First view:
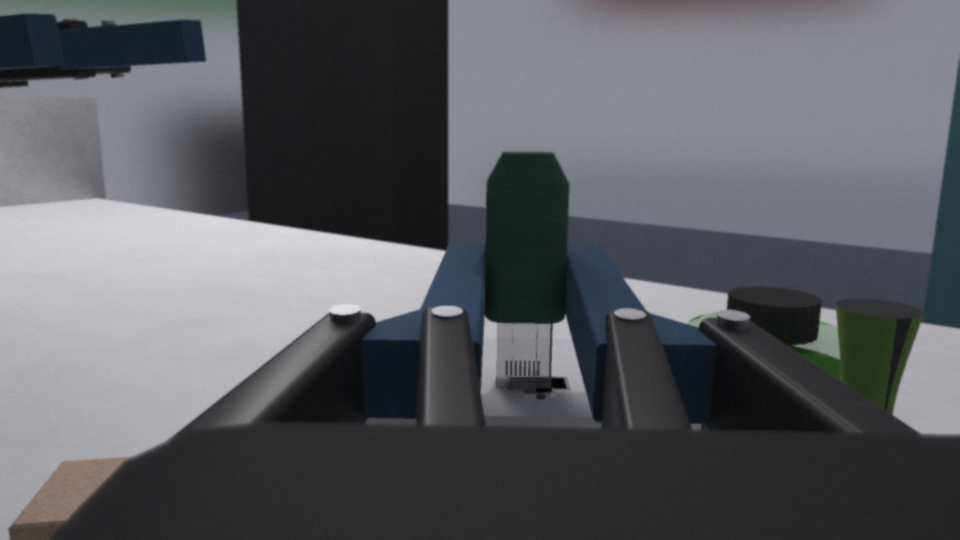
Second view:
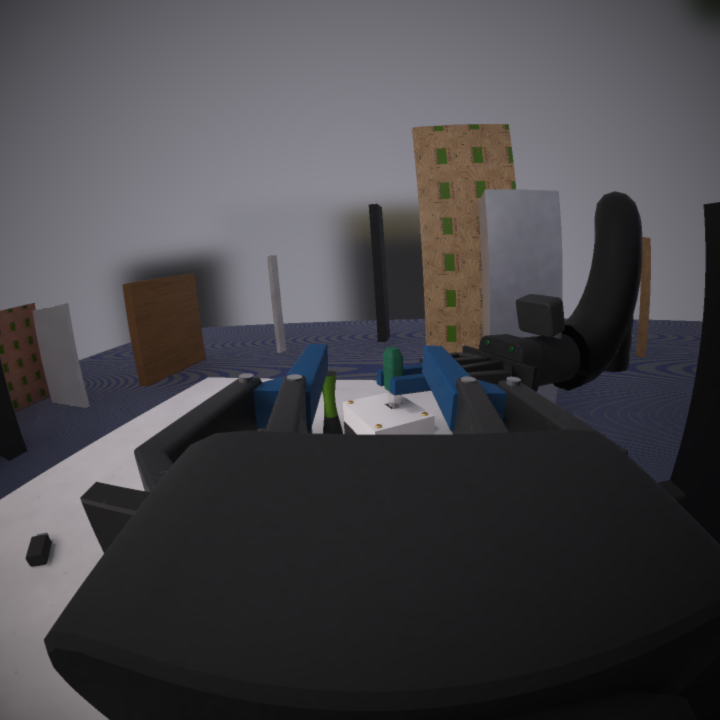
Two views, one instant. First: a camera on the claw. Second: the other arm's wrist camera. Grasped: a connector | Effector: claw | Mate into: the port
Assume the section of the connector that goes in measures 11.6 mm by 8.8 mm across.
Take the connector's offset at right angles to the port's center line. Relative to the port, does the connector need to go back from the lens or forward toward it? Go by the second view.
Back from the lens, 3 mm.
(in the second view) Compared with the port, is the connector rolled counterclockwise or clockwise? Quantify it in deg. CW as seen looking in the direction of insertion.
1° clockwise
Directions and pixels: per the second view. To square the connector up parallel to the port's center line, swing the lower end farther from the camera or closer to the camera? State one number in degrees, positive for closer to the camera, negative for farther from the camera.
0
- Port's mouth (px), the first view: (538, 382)
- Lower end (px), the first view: (522, 383)
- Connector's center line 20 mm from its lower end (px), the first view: (524, 293)
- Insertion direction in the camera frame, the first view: [-0.01, 0.98, 0.21]
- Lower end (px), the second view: (394, 406)
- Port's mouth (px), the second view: (392, 405)
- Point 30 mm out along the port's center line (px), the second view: (390, 371)
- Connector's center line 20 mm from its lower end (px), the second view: (393, 383)
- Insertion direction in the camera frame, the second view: [0.07, 0.96, 0.25]
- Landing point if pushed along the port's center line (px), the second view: (394, 406)
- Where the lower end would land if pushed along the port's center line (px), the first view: (522, 383)
